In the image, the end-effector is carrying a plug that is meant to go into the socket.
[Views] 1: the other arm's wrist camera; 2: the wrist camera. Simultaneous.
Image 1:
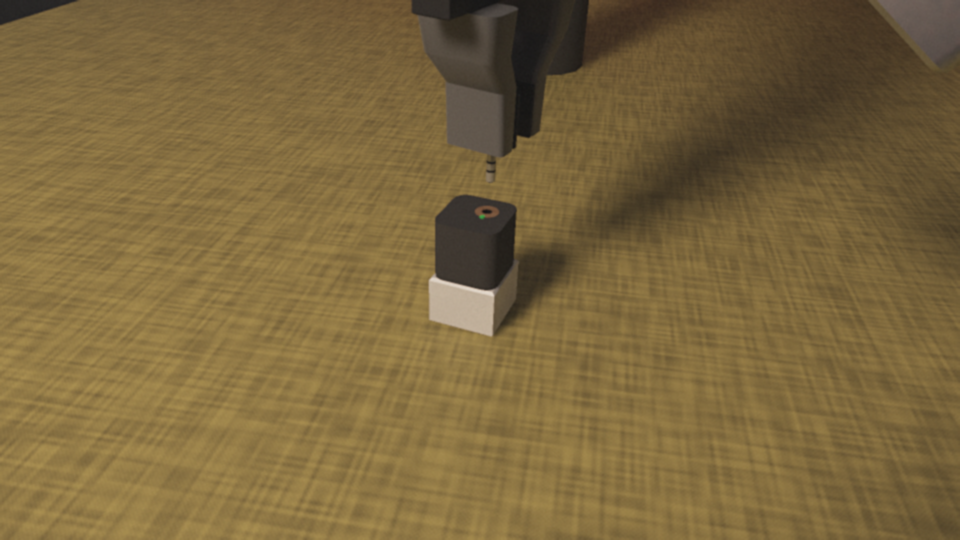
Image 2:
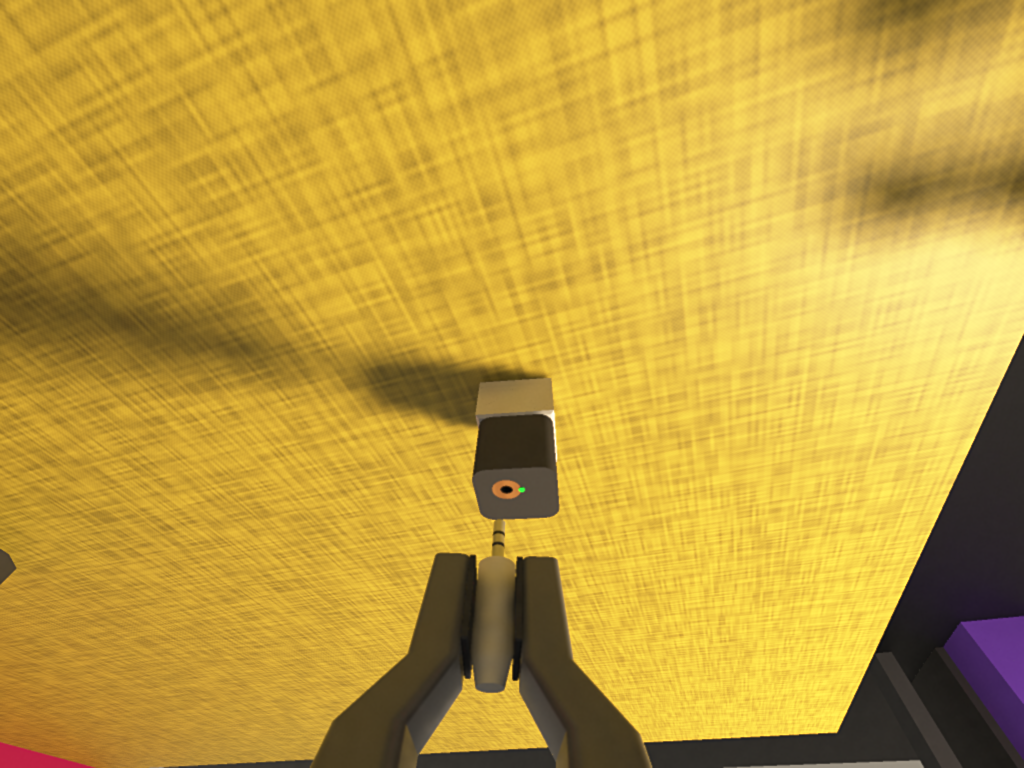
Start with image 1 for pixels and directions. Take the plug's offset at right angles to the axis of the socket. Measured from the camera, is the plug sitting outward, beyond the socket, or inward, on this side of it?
Outward

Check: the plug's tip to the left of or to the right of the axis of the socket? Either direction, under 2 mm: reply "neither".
neither

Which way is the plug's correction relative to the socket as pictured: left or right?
Left

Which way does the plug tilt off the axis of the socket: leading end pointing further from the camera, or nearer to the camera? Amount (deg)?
0°

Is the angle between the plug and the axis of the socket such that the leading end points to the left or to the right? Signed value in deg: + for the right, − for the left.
0

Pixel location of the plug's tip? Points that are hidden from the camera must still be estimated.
[490, 181]

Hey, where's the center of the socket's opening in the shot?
[487, 211]

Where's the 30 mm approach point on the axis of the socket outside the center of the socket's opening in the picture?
[489, 137]

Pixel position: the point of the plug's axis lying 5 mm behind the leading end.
[491, 169]

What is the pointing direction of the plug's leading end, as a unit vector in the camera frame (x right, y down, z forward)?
[-0.03, 0.84, 0.54]

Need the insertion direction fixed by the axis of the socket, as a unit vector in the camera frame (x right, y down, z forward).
[-0.03, 0.84, 0.54]

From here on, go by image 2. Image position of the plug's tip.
[499, 521]

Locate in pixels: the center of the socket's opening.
[506, 489]

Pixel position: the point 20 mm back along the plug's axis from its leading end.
[495, 587]

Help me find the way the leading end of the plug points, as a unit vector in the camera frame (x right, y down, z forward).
[0.03, -0.61, 0.79]

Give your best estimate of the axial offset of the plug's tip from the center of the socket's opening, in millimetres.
11.9

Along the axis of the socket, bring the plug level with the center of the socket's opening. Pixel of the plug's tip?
[501, 489]

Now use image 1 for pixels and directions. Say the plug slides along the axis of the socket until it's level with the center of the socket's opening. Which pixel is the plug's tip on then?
[489, 210]
